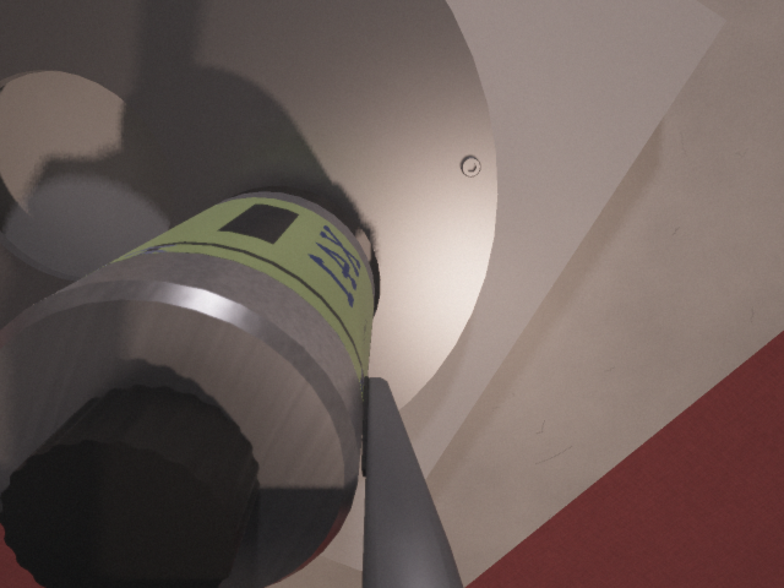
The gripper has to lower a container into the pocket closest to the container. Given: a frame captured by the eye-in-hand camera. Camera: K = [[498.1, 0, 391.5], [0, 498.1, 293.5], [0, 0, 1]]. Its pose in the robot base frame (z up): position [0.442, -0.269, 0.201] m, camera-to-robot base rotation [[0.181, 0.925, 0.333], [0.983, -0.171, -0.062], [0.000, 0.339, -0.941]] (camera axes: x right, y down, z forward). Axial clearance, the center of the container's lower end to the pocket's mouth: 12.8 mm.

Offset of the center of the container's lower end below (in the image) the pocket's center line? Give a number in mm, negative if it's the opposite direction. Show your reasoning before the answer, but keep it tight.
Leading end at x=275, y=290, pocket at x=283, y=284
Gap along the axis ≈ 12.8 mm
Pushed straight in, it lands at x=284, y=276
Its miss has a component of 7.3 px up in the image
Scale that way ≈ 3.02 px/mm
Offset = 7.3 / 3.02 = 2.4 mm
Answer: -2.4
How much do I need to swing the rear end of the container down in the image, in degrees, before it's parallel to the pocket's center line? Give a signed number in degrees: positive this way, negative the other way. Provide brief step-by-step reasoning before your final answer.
Leading end at x=275, y=290
50 mm back along its center line: x=220, y=377
If it were straight, that would be at x=219, y=375
The difference has a component of 2.6 px down in the image
At about 4.55 px/mm, that's 2.6 / 4.55 = 0.6 mm
Its rear end leans asin(0.6 / 50) = 1° that way, so its leading end points up in the image
Answer: -1
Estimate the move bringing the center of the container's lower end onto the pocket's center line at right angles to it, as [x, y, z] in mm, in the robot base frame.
[2.3, -0.9, 0.0]
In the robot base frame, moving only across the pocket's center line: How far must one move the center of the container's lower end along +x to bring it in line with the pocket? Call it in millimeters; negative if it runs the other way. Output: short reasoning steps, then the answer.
Move right ≈ -0.5 mm, along [0.18, 0.98, 0.00]
Move down in the image ≈ 2.4 mm, along [0.98, -0.18, 0.00]
x: -0.5 × 0.18 + 2.4 × 0.98 = 2.3 mm
Answer: +2.3
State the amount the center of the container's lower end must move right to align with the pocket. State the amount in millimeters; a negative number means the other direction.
-0.5
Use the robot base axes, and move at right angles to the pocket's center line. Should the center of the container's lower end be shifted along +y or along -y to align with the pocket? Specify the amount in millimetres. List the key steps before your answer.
Move right ≈ -0.5 mm, along [0.18, 0.98, 0.00]
Move down in the image ≈ 2.4 mm, along [0.98, -0.18, 0.00]
y: -0.5 × 0.98 + 2.4 × -0.18 = -0.9 mm
Answer: -y, 0.9 mm
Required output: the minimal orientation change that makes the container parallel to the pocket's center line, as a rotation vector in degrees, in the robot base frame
[0, -1, 0]
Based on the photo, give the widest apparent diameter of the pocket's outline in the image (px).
197 px
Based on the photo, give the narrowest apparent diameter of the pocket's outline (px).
180 px
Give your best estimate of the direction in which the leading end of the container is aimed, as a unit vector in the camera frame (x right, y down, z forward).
[0.00, -0.35, 0.94]
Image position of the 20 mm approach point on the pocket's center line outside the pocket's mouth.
x=269, y=307
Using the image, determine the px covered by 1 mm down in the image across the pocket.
3.0
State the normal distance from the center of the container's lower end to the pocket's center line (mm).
2.5 mm
